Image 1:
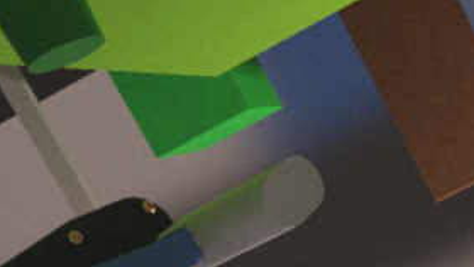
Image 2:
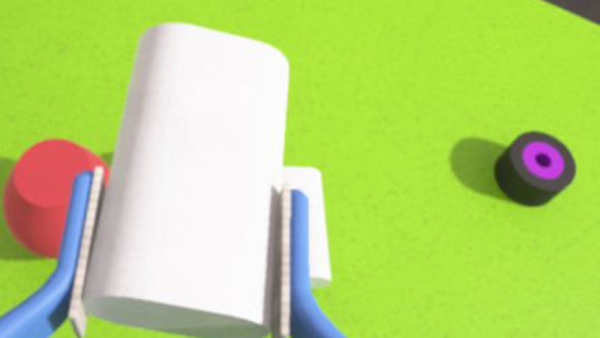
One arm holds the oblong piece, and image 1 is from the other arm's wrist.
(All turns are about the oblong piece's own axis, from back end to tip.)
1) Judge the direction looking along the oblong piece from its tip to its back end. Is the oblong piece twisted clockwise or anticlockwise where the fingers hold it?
anticlockwise
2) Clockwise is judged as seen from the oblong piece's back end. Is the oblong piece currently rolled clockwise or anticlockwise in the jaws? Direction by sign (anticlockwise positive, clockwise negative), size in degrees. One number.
-10
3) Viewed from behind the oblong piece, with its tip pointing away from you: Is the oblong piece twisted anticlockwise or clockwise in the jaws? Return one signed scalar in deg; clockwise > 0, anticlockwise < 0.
10
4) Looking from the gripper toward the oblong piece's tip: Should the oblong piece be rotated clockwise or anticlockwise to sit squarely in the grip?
anticlockwise
